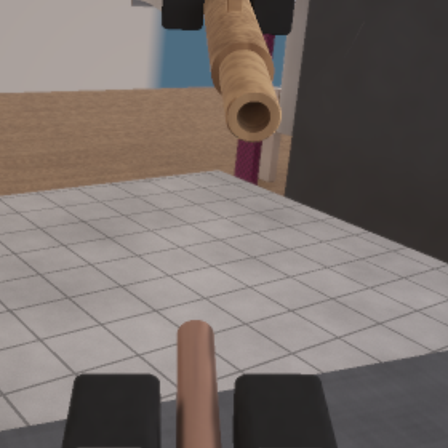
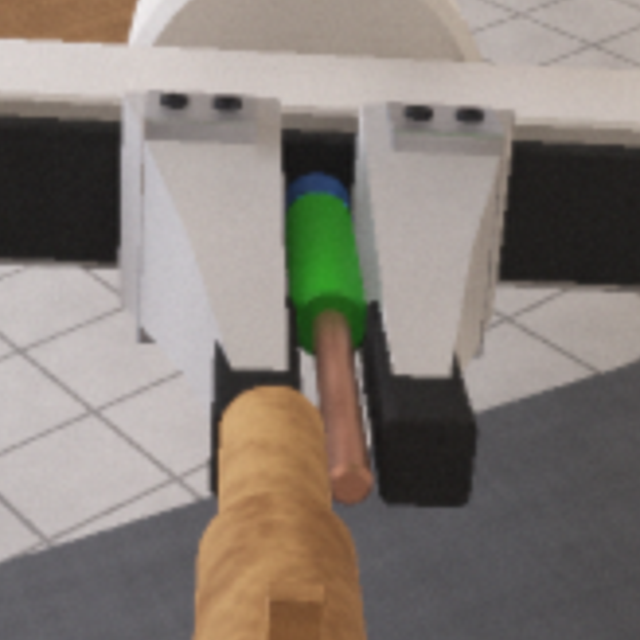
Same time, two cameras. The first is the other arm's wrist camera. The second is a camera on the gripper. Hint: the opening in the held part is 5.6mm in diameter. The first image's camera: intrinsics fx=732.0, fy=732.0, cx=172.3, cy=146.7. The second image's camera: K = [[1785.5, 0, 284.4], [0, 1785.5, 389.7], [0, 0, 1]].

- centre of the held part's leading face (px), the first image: (253, 117)
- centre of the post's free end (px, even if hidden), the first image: (195, 331)
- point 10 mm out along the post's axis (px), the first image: (194, 289)
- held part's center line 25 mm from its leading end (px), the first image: (242, 69)
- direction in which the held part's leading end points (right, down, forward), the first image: [-0.01, 0.41, -0.91]
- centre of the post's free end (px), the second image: (349, 487)
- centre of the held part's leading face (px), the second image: (272, 431)
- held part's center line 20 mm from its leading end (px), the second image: (276, 541)
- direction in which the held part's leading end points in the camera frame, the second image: [-0.02, -0.41, 0.91]
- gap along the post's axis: 29.6 mm
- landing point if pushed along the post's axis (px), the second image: (267, 309)
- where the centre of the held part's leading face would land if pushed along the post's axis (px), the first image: (274, 203)
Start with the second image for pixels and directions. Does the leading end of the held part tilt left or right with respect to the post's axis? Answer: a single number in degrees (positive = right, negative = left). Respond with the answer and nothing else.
0
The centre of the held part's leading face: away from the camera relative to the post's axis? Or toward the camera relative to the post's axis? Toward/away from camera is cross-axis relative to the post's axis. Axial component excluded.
toward
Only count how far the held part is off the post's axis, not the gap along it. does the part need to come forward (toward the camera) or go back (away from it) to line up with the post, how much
back, 21.6 mm
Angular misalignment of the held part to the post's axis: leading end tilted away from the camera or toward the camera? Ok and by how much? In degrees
0°
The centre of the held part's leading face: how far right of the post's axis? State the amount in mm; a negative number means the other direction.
-7.1
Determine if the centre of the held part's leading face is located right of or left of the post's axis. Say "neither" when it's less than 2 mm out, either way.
left
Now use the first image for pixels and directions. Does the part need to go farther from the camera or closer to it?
Farther from the camera, by 18.9 mm.
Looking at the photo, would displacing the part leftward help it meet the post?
Yes
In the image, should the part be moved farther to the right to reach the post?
No
